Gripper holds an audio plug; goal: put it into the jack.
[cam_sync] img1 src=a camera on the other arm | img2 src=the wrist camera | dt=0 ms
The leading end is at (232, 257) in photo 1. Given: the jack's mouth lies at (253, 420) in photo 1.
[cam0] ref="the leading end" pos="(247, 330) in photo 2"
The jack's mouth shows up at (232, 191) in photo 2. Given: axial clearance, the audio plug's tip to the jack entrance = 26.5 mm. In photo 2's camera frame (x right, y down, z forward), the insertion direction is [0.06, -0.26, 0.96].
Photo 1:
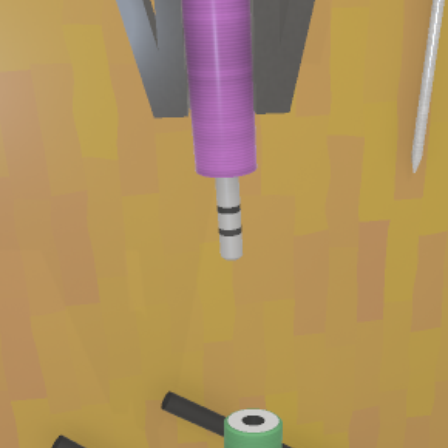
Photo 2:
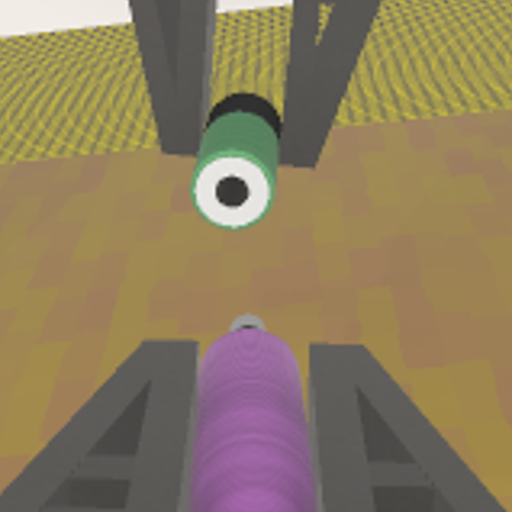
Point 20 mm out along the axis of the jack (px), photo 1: (254, 305)
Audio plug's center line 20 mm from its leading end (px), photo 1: (223, 127)
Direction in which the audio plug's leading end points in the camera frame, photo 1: [0.04, 0.86, 0.51]
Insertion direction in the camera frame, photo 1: [-0.01, 0.93, 0.37]
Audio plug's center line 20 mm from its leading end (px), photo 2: (249, 401)
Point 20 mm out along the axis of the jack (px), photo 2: (219, 261)
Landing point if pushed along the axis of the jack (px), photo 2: (260, 227)
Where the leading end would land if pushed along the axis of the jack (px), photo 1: (232, 409)
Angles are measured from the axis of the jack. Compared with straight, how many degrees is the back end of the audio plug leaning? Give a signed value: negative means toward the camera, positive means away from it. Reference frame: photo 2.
-9.2°
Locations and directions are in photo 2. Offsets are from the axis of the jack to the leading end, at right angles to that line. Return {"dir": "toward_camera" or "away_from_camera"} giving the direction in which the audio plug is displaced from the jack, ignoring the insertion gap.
{"dir": "away_from_camera"}
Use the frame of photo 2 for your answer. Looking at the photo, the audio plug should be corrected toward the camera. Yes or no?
Yes
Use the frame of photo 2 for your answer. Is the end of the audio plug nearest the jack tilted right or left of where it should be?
left
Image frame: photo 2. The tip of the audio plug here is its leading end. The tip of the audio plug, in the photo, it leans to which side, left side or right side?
left
